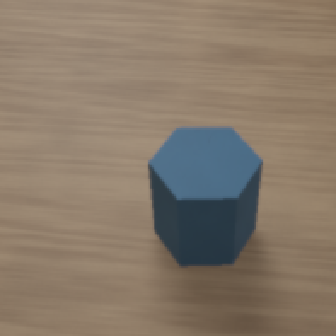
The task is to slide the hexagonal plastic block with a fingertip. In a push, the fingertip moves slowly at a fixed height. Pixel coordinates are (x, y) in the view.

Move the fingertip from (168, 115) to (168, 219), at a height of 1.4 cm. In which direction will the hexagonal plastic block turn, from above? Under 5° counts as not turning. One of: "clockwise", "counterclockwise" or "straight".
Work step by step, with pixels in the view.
In the view, it goes mostly down.
The center of mass is at (205, 197). Projected to the push's height, it's at (205, 205).
The push's line passes left of the center of mass.
Pushing down, left of the center of mass, turns it counterclockwise.
Answer: counterclockwise
